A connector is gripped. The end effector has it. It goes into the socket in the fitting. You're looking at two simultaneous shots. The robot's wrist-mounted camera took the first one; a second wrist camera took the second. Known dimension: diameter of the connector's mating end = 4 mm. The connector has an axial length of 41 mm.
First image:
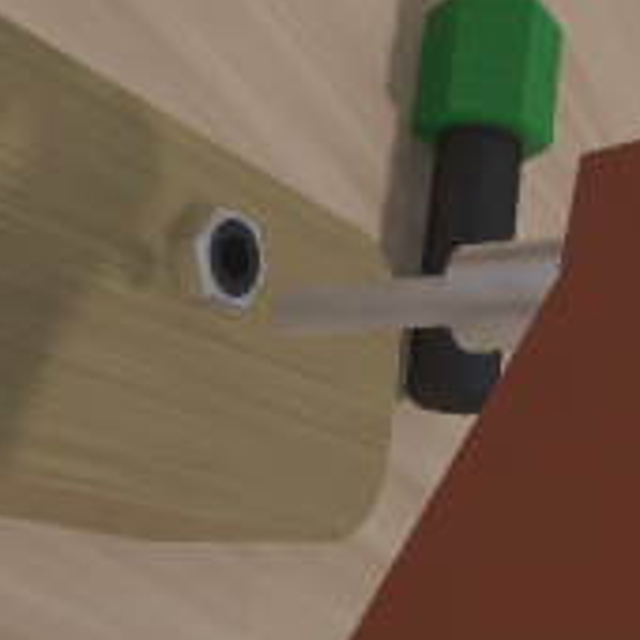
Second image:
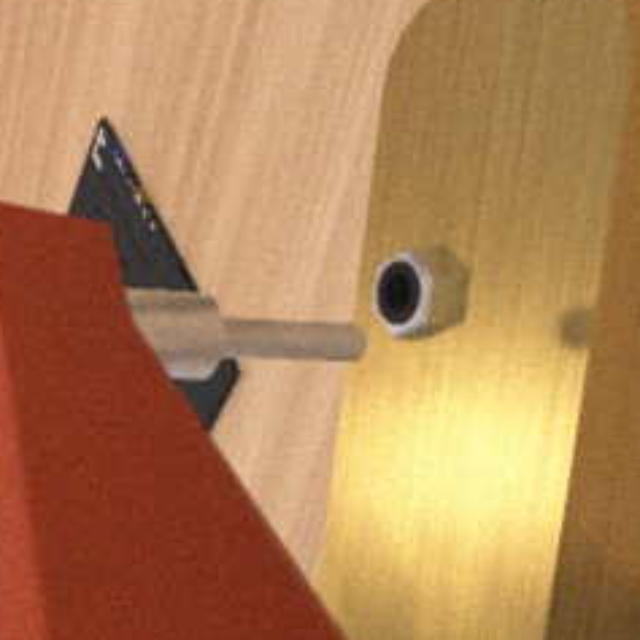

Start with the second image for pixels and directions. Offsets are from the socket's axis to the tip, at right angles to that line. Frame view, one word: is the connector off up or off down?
down
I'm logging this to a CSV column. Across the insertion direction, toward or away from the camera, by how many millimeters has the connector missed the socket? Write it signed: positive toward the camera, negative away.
6.5
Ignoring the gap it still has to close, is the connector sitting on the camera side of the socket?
Yes
